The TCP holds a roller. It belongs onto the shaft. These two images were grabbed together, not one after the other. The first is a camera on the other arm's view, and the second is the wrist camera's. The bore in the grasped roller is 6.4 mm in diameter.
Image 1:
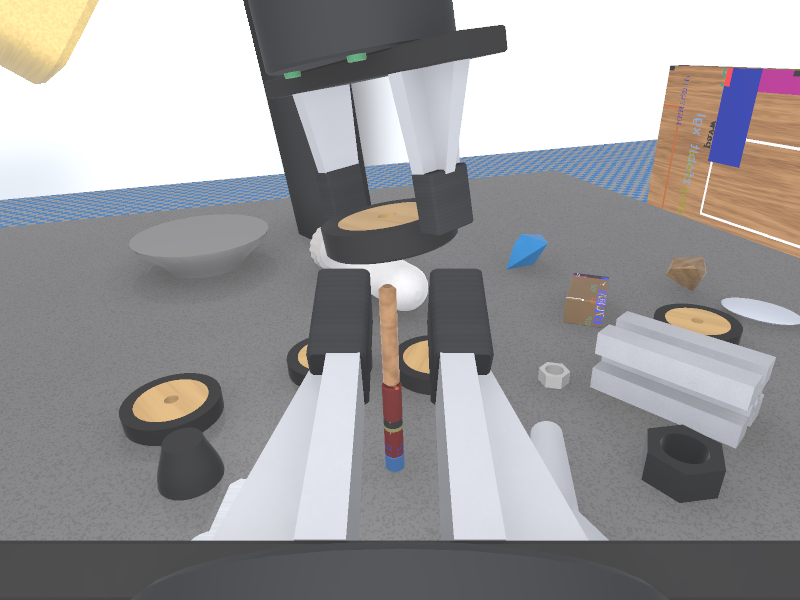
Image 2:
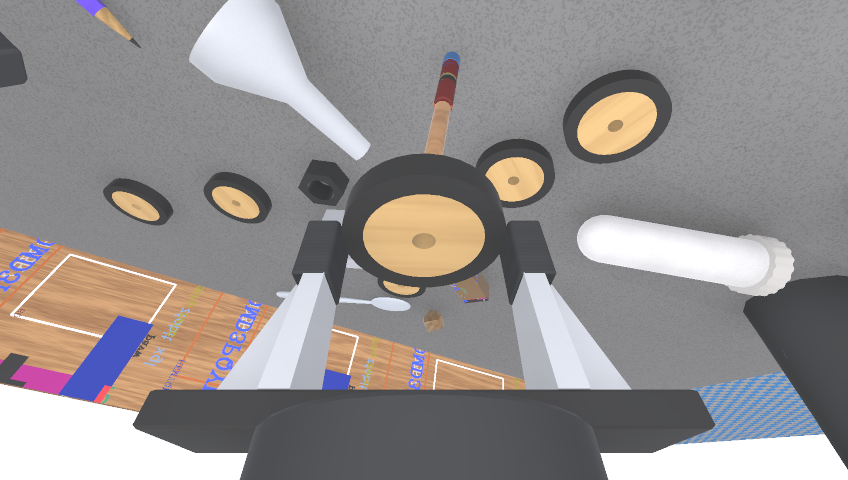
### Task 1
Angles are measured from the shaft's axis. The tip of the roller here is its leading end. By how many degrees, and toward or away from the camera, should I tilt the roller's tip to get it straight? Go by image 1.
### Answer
4 degrees, away from the camera.
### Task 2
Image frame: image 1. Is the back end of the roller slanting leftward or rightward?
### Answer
It slants leftward.
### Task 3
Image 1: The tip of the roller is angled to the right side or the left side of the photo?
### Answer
It is angled to the right side.
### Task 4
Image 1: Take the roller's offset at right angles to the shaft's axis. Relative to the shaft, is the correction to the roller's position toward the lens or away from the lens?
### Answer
Toward the lens
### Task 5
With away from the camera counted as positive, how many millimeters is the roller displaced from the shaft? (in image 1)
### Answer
2.2 mm
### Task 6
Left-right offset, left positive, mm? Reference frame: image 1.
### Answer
-2.3 mm
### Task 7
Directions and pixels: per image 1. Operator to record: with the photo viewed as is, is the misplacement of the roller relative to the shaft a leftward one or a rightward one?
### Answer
Rightward
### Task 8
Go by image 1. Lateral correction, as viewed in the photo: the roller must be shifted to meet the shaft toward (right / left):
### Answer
Left
